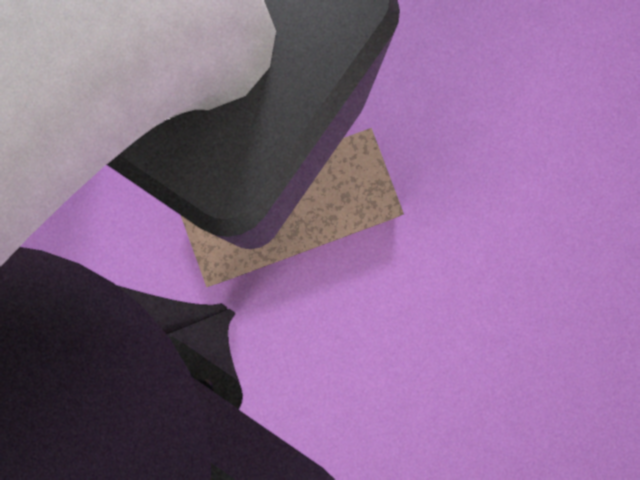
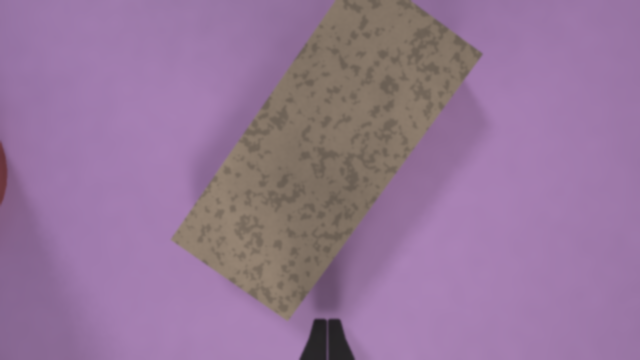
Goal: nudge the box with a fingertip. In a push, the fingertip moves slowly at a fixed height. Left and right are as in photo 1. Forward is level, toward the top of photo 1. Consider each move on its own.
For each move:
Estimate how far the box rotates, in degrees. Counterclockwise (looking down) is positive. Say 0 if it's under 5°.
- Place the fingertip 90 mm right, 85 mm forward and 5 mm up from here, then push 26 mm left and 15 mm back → 0
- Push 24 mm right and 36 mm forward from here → -17
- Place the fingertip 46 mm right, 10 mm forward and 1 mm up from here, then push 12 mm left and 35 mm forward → 0
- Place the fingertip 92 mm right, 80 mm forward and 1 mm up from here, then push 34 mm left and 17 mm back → 0
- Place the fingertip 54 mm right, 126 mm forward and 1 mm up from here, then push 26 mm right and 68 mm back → -29
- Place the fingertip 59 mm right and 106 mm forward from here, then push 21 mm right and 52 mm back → -33
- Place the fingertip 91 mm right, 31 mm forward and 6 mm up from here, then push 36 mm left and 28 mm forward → 26
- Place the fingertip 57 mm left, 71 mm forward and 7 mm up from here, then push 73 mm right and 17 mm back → 18
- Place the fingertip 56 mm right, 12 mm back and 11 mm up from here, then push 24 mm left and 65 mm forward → 0
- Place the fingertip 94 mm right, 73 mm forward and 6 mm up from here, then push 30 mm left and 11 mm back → 0
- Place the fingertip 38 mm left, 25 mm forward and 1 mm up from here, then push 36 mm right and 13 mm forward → 0
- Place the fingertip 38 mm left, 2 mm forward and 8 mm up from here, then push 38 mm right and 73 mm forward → -33
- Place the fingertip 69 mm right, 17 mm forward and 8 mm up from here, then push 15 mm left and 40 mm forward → 24
